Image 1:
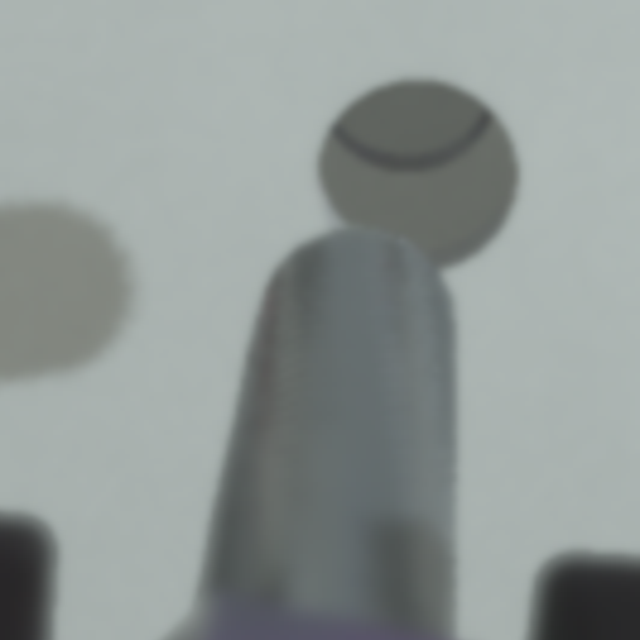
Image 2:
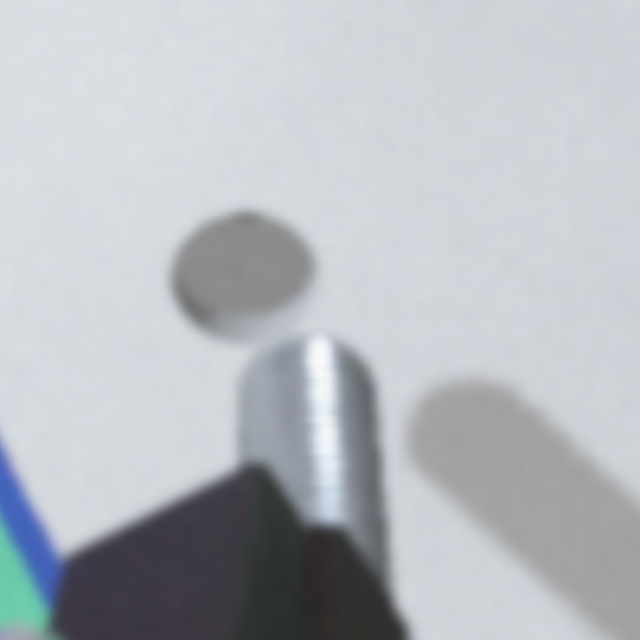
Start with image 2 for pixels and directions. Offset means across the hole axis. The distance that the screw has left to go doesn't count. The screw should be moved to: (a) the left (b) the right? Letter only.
a

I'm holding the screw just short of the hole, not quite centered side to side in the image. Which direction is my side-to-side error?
Rightward.

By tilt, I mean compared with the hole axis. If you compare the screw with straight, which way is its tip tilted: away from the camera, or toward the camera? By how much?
Toward the camera, 2 degrees

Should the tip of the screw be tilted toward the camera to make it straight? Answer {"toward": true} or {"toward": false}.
{"toward": false}

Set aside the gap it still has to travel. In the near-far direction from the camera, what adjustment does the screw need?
Move it nearer the camera.
